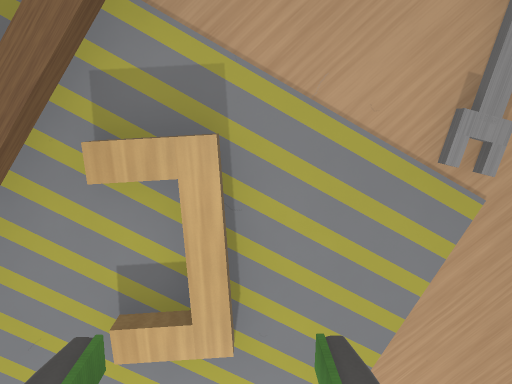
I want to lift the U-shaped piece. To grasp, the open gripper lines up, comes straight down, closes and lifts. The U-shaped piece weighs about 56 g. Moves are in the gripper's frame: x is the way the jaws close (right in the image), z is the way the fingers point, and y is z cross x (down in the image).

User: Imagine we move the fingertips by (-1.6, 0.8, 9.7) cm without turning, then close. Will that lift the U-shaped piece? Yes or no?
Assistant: No
